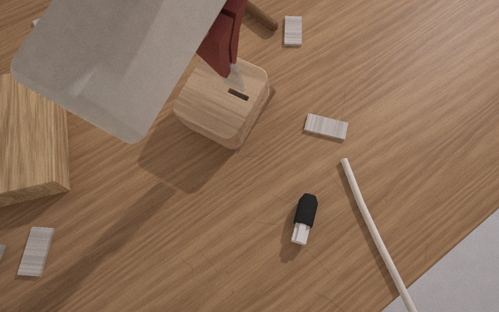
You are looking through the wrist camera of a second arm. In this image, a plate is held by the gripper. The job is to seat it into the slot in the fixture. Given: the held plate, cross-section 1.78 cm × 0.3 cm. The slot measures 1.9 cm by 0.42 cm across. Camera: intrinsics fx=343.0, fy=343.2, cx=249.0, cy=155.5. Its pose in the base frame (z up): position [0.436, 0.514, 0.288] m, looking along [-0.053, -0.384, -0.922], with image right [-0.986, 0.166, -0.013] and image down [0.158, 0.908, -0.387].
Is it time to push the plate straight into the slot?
Yes. It's lined up and straight, so push it straight in.
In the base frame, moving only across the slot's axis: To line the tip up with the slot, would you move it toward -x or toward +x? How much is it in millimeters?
-x, 0.3 mm
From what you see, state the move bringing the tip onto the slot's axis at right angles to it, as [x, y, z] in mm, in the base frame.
[-0.3, -0.3, 0.1]
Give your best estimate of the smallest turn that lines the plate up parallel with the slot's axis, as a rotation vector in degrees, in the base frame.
[0, 0, 0]
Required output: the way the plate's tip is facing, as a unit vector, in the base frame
[-0.12, -0.15, -0.98]
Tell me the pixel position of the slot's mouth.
(238, 94)
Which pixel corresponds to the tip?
(234, 86)
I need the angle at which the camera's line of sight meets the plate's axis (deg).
26 degrees
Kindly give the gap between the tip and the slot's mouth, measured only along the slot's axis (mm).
17.4 mm
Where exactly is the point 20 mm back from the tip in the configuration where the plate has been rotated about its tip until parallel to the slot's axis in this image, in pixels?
(230, 74)
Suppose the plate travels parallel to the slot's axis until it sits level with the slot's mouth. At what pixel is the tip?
(237, 94)
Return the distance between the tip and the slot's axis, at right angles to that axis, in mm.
0.5 mm
